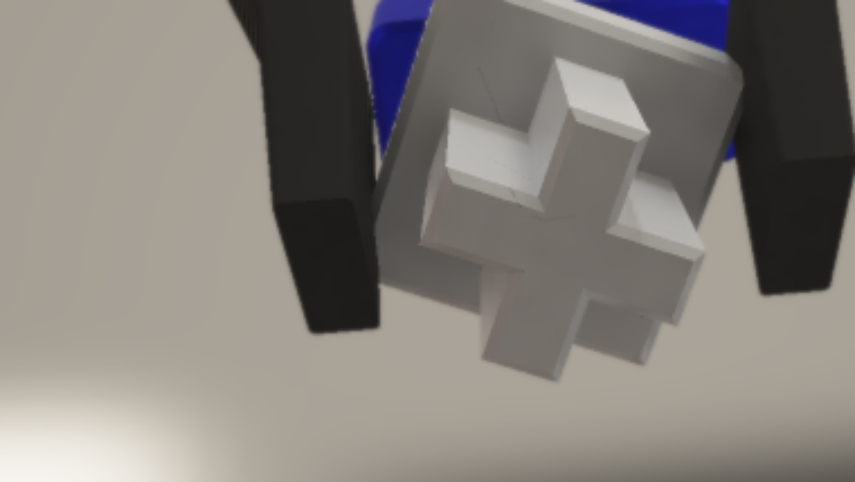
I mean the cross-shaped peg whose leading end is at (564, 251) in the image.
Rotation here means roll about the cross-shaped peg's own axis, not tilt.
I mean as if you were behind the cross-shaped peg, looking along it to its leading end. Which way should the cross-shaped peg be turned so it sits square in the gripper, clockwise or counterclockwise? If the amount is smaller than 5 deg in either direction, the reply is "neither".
clockwise
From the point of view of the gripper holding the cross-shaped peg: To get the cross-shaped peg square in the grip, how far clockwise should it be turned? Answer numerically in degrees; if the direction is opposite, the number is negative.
23
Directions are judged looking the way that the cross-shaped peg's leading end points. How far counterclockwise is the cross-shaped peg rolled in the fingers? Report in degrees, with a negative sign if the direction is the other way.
23
